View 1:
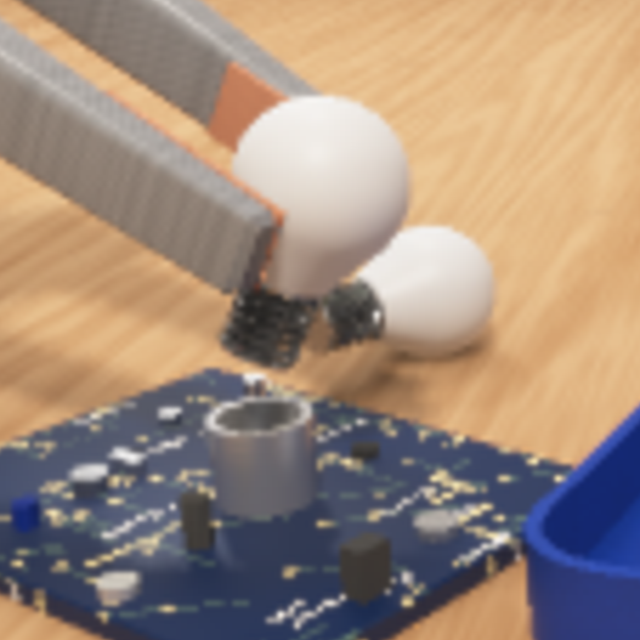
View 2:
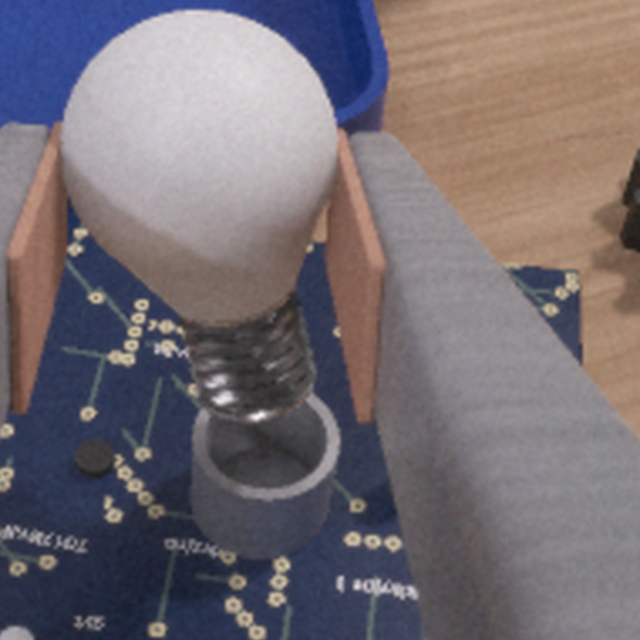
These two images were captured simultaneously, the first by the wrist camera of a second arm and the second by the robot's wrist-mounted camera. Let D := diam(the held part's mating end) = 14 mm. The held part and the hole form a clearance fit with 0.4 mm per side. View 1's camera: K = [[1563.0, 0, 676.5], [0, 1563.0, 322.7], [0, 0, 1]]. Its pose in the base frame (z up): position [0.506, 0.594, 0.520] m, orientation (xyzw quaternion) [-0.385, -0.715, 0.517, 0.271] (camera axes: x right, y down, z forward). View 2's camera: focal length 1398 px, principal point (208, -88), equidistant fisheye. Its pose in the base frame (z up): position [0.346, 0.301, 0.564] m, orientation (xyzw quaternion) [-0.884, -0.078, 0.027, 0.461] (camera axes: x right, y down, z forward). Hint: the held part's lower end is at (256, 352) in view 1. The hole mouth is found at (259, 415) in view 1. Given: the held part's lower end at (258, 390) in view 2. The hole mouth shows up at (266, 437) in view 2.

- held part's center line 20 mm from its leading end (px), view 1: (297, 247)
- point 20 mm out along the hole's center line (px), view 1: (248, 304)
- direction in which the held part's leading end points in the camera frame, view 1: [-0.41, 0.89, 0.23]
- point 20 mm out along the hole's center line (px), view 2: (276, 338)
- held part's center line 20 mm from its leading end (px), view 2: (221, 241)
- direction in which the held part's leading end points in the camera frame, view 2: [0.21, 0.95, 0.24]
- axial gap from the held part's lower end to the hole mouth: 11 mm
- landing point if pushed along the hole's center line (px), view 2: (254, 441)
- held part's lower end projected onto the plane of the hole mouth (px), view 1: (262, 412)

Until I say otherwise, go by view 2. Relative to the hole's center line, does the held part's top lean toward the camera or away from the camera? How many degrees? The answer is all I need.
20° away

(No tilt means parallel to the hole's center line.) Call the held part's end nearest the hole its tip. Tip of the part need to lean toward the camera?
No

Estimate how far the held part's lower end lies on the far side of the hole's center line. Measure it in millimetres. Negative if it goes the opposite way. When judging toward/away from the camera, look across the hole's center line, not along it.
-1

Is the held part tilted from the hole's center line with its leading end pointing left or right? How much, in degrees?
16° right

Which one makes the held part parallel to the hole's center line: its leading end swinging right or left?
left
